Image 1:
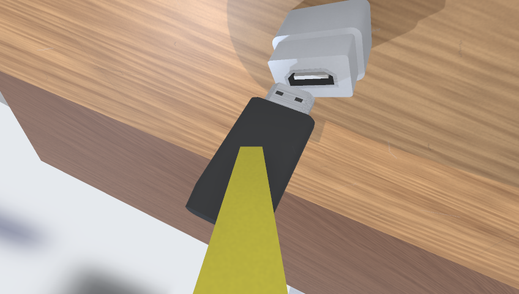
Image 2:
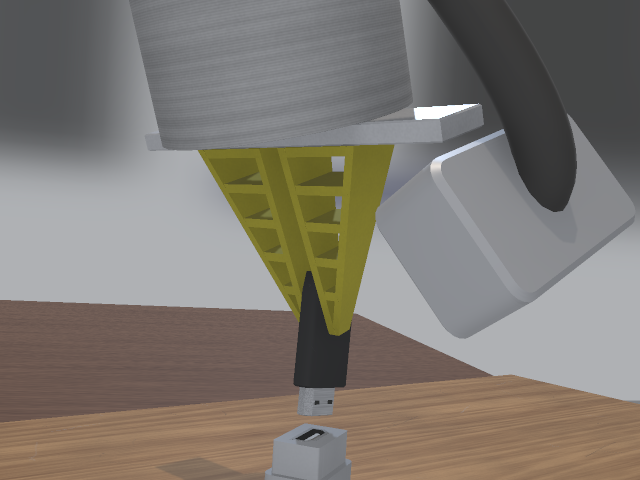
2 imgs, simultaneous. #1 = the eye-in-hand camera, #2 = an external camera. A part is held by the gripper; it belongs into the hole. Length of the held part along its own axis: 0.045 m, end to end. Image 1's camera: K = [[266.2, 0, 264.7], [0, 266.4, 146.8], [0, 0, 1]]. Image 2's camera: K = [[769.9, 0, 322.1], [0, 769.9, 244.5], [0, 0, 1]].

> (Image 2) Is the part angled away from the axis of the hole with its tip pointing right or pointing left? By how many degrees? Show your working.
Tip at (317, 414)
20 mm back along its center line: (323, 352)
If it were straight, that would be at (320, 352)
The difference has a component of 2.2 px right
At about 3.11 px/mm, that's 2.2 / 3.11 = 0.7 mm
Its rear end leans asin(0.7 / 20) = 2° that way, so its tip points left
=> left, 2°
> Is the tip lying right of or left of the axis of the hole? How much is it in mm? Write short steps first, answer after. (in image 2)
Tip at (317, 414), hole at (311, 435)
Gap along the axis ≈ 5.8 mm
Pushed straight in, it lands at (316, 432)
Its miss has a component of 4.2 px right
Scale that way ≈ 3.14 px/mm
Offset = 4.2 / 3.14 = 1.3 mm
=> right, 1.3 mm
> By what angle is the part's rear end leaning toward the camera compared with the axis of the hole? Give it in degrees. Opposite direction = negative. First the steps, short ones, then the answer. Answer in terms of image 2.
Tip at (317, 414)
20 mm back along its center line: (323, 352)
If it were straight, that would be at (320, 352)
The difference has a component of 0.9 px away from the camera
At about 0.48 px/mm, that's 0.9 / 0.48 = 1.9 mm
Its rear end leans asin(1.9 / 20) = 5° that way, so its tip points toward the camera
=> -5
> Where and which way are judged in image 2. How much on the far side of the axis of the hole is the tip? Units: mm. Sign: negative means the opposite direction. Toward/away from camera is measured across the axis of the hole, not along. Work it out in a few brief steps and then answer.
Image 2: tip at (317, 414), hole at (311, 435)
Image 1: tip at (293, 91), hole at (309, 78)
Let g be the gap along the axis, d the offset away from image 2's camera, and s the offset to the right in image 2
s ≈ 1.3 mm
In image 2 it looks 6.5 mm out along the axis: 0.97 g + 0.26 d = 6.5
In image 1 it looks -3.1 mm across the axis (right is positive): -0.63 d - 0.77 s = -3.1
Solving: g = 5.8 mm, d = 3.3 mm
=> 3.3
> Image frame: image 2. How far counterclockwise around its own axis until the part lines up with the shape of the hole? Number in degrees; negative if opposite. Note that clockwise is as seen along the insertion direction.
21
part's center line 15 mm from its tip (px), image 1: (273, 127)
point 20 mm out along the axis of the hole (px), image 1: (291, 126)
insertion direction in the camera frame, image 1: [0.35, -0.79, 0.50]
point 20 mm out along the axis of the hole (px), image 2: (315, 372)
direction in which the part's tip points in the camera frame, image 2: [-0.10, 0.99, -0.08]
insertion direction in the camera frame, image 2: [-0.06, 1.00, 0.02]
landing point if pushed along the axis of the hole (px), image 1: (299, 79)
